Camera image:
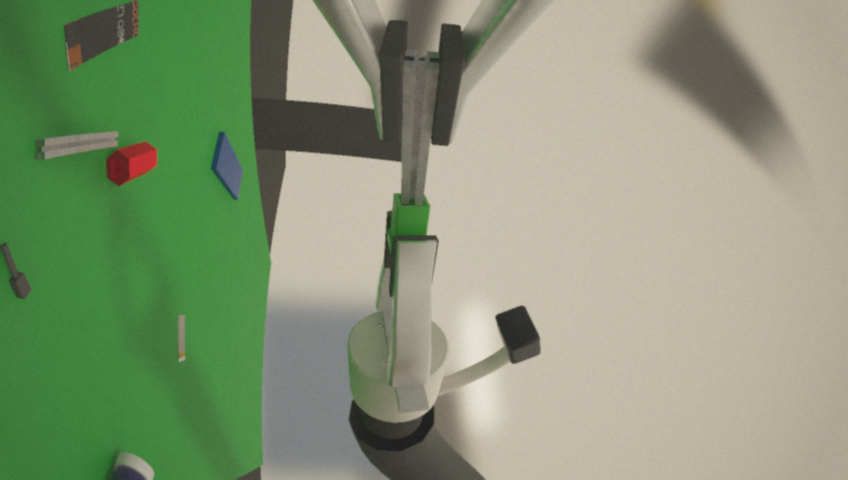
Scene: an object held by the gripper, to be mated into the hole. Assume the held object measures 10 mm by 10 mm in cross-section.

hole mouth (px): x=411, y=199
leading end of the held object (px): x=412, y=195
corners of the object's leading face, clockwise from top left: x=402, y=185, x=423, y=187, x=422, y=205, x=400, y=203
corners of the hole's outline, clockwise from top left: x=398, y=194, x=420, y=195, x=424, y=204, x=402, y=204
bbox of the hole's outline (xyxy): [398, 194, 424, 204]
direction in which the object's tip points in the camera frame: [-0.05, 0.42, 0.90]
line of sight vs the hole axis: 65 degrees
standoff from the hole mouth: 4.6 mm
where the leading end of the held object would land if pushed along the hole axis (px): x=411, y=204
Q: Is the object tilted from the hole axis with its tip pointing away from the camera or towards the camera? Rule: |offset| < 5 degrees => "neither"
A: away
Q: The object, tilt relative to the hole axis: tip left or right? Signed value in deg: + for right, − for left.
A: 1
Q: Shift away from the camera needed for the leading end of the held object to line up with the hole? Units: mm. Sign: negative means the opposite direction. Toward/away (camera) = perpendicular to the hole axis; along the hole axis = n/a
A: 4.9
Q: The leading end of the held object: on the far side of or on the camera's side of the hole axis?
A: camera's side
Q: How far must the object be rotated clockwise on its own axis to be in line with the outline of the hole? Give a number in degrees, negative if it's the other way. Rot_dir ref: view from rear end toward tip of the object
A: -11
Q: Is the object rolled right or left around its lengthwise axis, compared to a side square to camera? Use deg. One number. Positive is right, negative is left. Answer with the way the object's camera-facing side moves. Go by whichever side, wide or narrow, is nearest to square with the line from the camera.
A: 0
